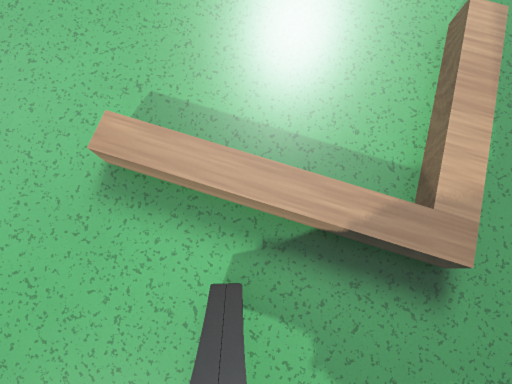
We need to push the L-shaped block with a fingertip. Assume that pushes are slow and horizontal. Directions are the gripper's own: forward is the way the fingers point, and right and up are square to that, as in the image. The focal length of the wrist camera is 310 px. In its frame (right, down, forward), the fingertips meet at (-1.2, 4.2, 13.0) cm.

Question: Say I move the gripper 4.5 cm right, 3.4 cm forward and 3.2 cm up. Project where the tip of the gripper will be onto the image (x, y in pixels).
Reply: (326, 183)

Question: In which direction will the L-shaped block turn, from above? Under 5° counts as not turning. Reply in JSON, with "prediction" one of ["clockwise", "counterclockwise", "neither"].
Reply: {"prediction": "neither"}

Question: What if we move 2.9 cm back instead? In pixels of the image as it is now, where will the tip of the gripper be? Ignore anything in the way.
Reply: (222, 361)

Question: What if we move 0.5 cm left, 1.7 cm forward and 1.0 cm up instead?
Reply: (216, 246)

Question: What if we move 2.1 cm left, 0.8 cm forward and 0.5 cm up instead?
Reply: (177, 270)

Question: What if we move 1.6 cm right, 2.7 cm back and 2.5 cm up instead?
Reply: (269, 307)
